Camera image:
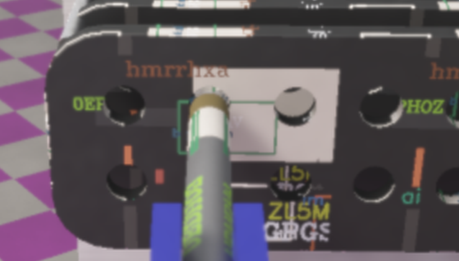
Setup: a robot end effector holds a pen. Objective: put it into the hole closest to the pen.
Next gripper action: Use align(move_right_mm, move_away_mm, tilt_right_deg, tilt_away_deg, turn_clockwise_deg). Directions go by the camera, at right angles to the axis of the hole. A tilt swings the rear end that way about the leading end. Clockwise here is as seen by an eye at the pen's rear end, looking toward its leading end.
align(0.0, -0.3, 0, 0, 0)

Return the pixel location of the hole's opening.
(209, 106)

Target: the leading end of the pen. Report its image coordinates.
(209, 109)

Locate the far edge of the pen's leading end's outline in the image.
(209, 123)

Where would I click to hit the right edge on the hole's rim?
(230, 106)

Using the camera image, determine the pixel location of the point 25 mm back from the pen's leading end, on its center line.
(209, 155)

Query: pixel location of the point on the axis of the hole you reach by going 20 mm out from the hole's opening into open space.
(209, 141)

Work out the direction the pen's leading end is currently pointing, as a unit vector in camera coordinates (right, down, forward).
[0.02, -0.50, 0.87]

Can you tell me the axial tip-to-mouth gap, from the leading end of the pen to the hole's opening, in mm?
1.4

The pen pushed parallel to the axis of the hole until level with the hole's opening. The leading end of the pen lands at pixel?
(209, 107)

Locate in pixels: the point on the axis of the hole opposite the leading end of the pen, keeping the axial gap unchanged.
(209, 108)
